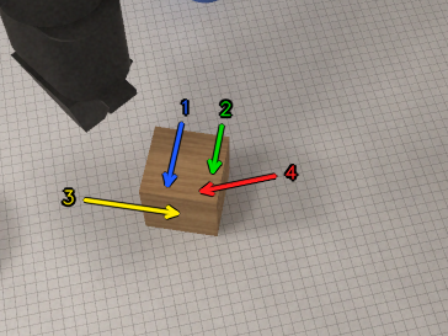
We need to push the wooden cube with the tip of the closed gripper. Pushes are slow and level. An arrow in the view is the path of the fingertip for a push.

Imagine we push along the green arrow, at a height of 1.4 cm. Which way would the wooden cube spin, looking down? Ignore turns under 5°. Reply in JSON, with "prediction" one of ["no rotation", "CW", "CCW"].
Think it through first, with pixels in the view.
The push goes from (221, 125) to (212, 171).
In the view, it goes mostly down.
The center of mass is at (186, 182). Projected to the push's height, it's at (187, 191).
The push's line passes right of the center of mass.
Pushing down, right of the center of mass, turns it clockwise.
Answer: {"prediction": "CW"}
